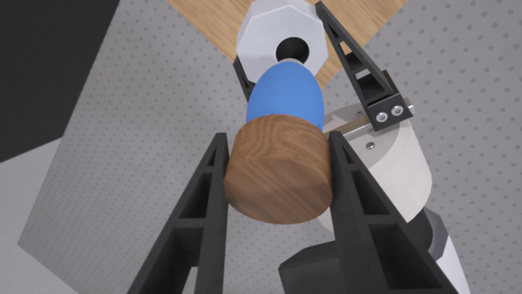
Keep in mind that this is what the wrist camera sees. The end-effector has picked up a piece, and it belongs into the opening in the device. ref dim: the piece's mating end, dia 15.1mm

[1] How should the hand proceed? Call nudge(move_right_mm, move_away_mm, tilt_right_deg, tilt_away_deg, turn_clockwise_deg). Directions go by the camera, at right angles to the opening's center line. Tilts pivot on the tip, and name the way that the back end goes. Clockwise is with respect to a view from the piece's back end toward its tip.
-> nudge(2.7, -3.1, 8, 1, 0)
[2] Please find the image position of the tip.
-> (289, 72)
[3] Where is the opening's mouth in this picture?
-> (292, 53)
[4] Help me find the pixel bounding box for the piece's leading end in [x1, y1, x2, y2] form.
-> [274, 58, 305, 85]
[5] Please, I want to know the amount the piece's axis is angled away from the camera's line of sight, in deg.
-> 31°
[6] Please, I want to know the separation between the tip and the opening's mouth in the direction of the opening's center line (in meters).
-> 0.0115 m
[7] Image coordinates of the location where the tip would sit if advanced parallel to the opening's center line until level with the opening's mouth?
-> (288, 60)
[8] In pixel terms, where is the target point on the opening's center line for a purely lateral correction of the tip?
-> (294, 65)
